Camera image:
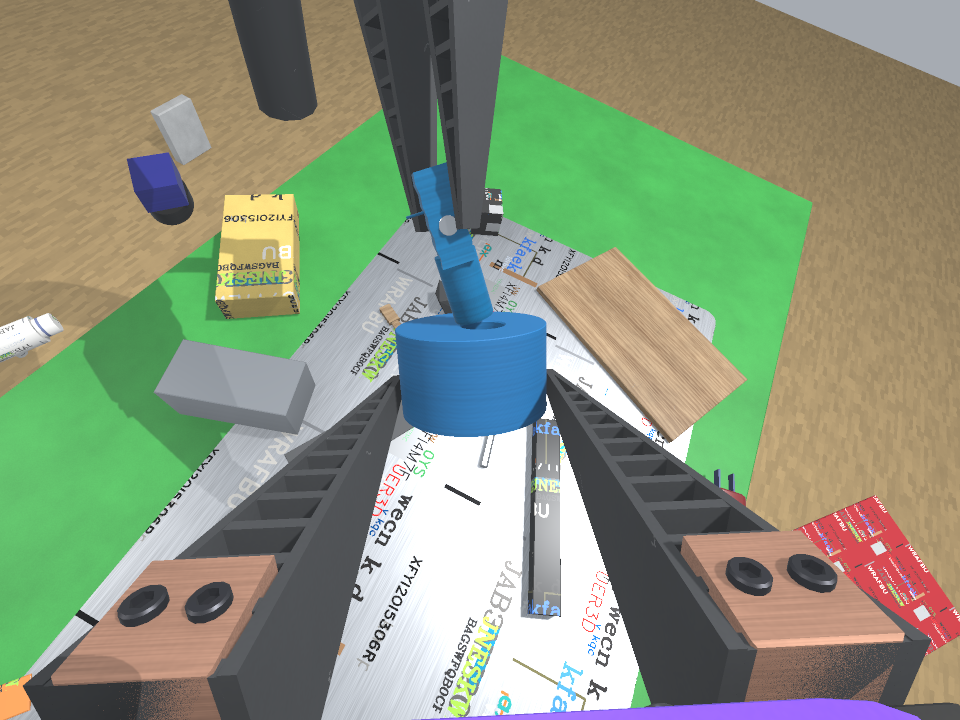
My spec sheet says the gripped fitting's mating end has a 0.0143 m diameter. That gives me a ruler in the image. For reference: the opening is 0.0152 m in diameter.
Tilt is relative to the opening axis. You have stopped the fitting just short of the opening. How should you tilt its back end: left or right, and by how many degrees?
Right, 14°
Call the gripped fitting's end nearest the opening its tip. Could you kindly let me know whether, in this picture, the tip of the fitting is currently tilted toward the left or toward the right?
The tip is tilted toward the right.
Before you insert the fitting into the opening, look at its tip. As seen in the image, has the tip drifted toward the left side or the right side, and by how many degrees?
The right side, 14 degrees
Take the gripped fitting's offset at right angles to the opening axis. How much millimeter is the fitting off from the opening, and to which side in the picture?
3 mm to the left
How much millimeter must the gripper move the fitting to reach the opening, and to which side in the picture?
3 mm to the right
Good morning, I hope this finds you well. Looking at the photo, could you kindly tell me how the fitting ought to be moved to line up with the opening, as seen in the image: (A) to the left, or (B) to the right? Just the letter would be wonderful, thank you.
B
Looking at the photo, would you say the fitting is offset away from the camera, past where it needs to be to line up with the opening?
Yes
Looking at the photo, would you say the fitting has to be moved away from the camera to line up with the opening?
No
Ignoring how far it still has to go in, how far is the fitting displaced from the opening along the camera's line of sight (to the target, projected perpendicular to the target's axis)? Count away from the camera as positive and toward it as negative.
+5 mm
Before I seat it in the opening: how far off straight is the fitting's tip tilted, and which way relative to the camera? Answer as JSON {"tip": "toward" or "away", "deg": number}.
{"tip": "away", "deg": 8}
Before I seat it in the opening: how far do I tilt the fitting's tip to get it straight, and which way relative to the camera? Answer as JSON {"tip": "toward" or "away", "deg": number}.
{"tip": "toward", "deg": 8}
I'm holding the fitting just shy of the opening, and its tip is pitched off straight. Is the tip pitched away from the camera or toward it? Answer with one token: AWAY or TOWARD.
AWAY
